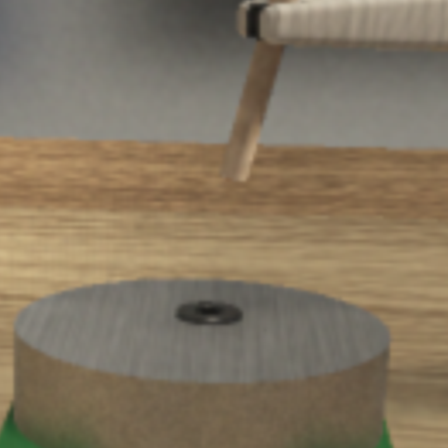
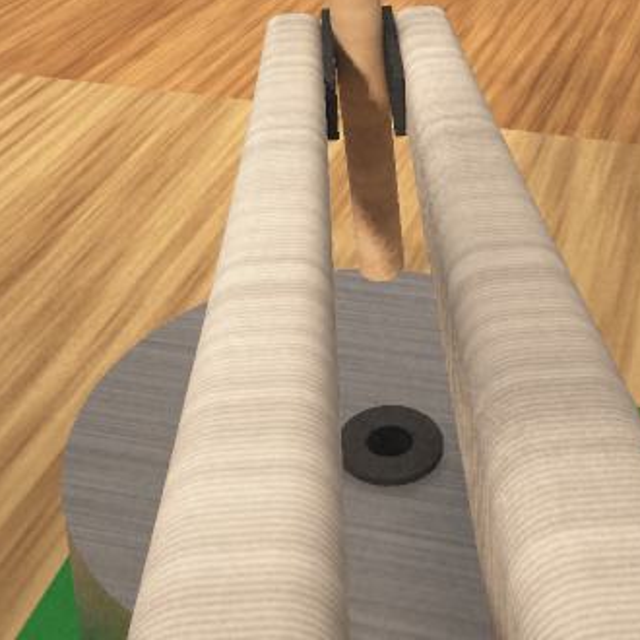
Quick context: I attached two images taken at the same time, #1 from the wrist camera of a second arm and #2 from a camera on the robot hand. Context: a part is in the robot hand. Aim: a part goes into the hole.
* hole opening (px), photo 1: (209, 309)
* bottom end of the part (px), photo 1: (232, 178)
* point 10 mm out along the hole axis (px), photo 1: (211, 268)
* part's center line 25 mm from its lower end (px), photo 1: (263, 68)
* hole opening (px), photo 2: (389, 438)
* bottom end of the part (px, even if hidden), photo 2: (381, 266)
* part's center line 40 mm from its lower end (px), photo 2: (356, 21)
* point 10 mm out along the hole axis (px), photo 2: (387, 379)
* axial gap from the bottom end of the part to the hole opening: 31 mm
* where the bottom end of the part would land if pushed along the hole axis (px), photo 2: (390, 457)
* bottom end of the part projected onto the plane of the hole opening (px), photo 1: (225, 309)

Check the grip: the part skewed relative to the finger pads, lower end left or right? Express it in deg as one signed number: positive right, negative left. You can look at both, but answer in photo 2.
3

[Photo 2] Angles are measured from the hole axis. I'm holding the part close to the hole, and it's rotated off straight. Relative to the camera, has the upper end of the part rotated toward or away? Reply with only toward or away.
toward

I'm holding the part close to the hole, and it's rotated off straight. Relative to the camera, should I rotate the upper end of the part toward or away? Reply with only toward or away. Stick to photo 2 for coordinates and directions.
away

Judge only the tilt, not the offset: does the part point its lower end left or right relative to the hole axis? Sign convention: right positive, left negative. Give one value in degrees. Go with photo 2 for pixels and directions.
2

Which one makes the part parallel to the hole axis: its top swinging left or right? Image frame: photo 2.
right

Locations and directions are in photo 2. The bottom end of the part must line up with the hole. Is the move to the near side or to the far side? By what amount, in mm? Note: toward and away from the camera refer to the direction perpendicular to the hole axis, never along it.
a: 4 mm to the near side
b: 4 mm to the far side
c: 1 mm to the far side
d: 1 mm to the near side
b

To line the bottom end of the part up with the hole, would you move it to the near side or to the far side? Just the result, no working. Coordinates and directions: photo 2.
far side

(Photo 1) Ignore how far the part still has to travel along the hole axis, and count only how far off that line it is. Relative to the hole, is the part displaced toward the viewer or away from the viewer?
Away from the viewer

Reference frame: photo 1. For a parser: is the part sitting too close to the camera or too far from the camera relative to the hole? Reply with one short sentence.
It is too far from the camera.
